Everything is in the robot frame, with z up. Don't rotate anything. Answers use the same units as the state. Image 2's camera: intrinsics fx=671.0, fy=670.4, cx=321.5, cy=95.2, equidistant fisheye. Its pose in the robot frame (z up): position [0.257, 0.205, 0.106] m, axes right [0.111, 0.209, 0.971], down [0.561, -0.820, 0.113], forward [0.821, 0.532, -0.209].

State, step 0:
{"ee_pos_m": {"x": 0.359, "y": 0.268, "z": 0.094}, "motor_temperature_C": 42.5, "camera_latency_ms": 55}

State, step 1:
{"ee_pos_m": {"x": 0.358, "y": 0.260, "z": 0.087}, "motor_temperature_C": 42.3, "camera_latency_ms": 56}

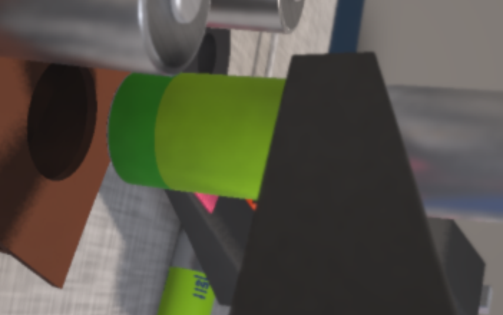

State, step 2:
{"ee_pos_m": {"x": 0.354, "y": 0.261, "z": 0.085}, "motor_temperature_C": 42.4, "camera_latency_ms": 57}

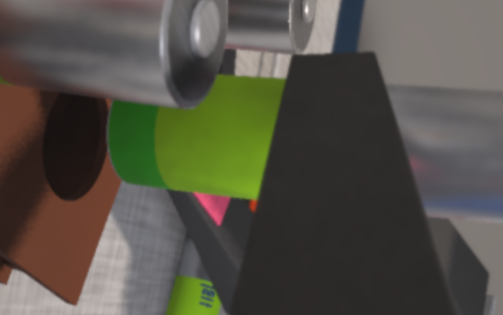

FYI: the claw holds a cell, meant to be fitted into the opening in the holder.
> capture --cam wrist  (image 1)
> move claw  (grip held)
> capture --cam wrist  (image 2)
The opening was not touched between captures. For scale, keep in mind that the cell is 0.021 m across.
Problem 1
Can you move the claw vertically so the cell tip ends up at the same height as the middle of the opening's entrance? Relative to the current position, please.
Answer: {"x": 0.000, "y": 0.000, "z": -0.012}
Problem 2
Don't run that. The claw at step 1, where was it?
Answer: {"x": 0.358, "y": 0.260, "z": 0.087}
